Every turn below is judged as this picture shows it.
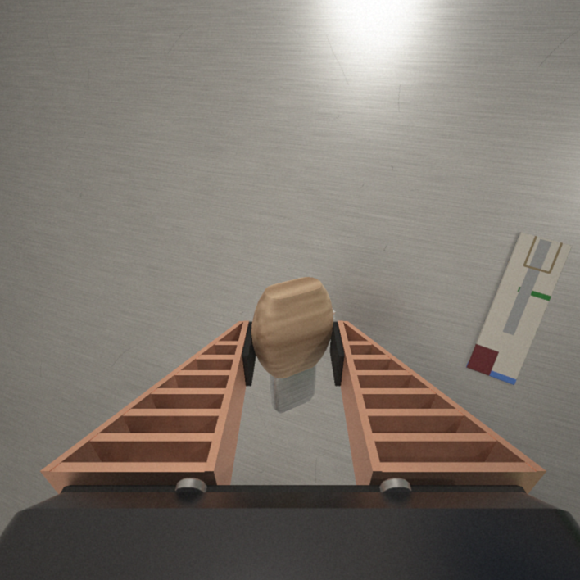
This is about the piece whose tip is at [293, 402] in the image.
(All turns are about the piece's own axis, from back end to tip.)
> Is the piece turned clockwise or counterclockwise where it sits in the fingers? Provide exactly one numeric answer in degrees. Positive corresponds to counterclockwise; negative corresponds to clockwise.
27

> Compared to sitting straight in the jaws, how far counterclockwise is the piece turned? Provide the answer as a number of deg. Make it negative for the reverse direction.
27
